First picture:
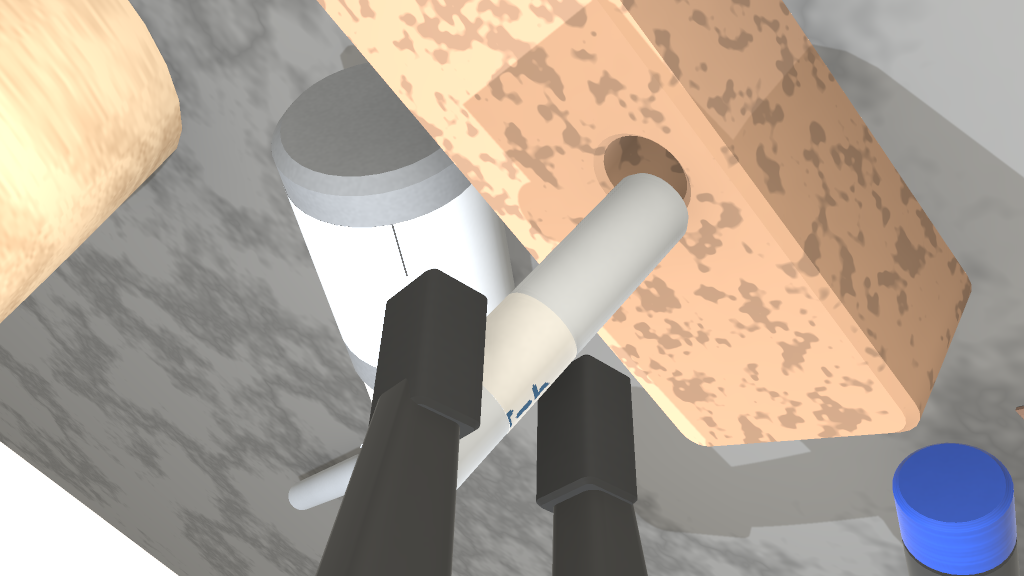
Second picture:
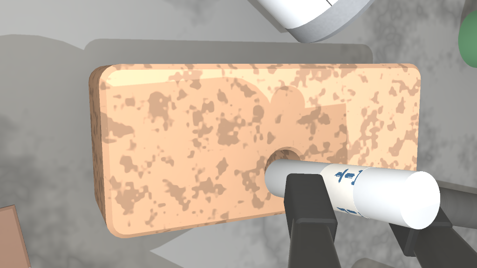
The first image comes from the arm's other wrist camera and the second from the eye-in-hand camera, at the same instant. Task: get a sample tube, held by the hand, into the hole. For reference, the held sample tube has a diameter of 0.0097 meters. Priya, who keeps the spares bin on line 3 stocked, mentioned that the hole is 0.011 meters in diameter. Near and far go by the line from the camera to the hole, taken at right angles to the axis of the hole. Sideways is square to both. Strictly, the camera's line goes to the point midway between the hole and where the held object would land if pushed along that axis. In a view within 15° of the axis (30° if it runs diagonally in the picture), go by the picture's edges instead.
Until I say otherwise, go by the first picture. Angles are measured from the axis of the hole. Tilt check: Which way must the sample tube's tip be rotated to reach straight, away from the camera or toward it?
The tip must be rotated 5° away from the camera.

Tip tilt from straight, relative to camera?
5° toward the camera.

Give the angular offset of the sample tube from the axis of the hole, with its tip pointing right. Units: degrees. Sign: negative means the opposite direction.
6

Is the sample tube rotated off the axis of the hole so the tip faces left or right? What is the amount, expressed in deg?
right, 6°
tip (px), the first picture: [656, 203]
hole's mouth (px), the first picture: [641, 178]
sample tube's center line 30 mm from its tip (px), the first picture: [494, 376]
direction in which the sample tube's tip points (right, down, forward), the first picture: [0.63, -0.64, 0.45]
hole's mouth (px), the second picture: [286, 170]
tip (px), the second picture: [279, 177]
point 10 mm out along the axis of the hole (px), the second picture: [306, 178]
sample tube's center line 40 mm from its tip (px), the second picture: [399, 196]
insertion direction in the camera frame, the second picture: [-0.41, -0.12, 0.91]
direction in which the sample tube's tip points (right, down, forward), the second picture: [-0.45, 0.00, 0.89]
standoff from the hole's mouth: 2 mm
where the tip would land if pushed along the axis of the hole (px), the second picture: [276, 176]
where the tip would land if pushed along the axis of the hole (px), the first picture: [662, 195]

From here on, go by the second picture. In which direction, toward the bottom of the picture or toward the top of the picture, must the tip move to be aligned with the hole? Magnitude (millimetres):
up, 2 mm

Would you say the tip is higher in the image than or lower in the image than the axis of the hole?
lower

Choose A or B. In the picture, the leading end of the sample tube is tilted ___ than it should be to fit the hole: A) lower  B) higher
A

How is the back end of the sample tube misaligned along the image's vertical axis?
Tilted up
